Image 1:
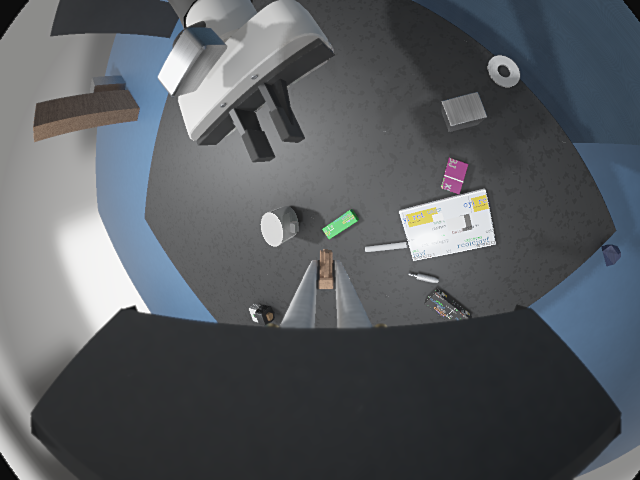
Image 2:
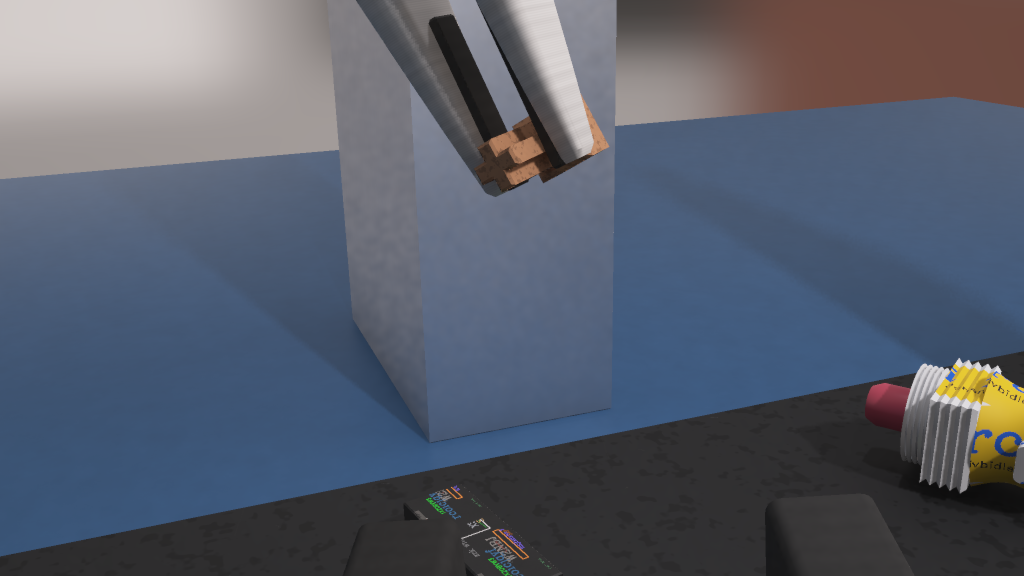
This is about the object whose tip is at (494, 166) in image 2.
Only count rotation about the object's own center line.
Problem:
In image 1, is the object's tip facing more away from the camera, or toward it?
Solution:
Toward

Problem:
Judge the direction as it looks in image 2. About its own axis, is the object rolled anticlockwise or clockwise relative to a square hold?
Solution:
Anticlockwise

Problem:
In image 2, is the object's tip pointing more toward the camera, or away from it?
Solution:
Toward

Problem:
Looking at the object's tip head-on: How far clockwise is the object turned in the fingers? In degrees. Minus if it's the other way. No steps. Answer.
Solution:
-4

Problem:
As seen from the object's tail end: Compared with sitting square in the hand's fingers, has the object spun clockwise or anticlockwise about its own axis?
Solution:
Clockwise

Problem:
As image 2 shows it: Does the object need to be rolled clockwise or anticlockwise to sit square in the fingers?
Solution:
Clockwise
